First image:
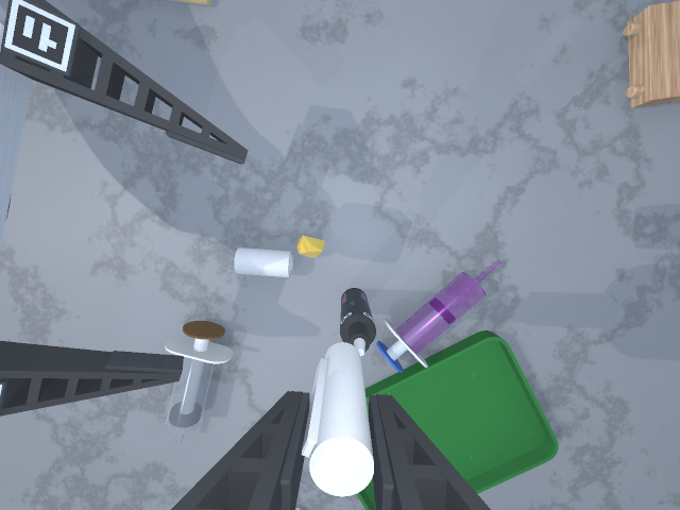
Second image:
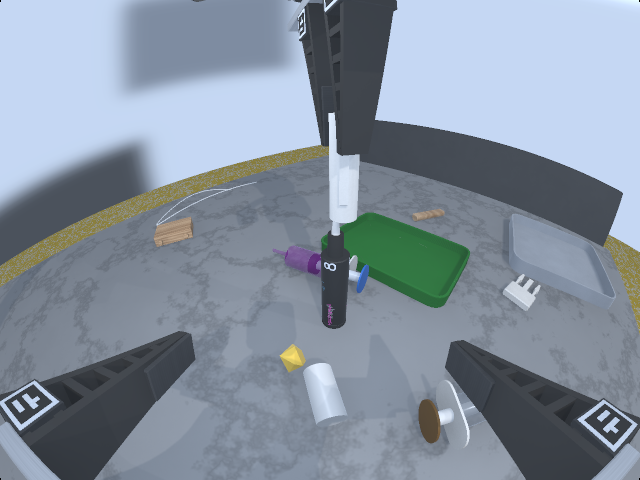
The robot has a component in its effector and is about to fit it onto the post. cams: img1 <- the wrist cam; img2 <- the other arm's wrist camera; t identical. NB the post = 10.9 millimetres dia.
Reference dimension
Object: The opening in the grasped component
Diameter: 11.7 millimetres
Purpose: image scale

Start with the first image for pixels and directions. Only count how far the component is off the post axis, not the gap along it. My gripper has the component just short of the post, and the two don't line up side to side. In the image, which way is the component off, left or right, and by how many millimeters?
Left, 7.9 mm

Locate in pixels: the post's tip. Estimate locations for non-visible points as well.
x=360, y=352

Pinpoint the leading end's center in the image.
x=342, y=359

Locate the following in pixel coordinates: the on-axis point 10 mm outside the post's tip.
x=362, y=363

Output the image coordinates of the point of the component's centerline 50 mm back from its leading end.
x=341, y=447

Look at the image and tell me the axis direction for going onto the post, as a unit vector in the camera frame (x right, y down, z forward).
[0.02, -0.11, 0.99]

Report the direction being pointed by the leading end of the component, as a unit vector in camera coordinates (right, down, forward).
[0.02, -0.11, 0.99]

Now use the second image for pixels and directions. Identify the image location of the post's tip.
x=336, y=218

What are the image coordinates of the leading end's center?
x=343, y=217

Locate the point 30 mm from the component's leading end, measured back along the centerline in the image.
x=344, y=164

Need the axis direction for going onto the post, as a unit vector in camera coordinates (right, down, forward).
[0.02, 0.85, 0.52]

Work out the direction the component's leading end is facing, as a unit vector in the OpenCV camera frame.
[0.02, 0.85, 0.52]

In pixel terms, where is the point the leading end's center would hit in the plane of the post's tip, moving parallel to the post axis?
x=342, y=224

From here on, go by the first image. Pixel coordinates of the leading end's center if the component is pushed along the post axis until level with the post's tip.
x=342, y=355

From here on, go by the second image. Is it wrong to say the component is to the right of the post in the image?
No
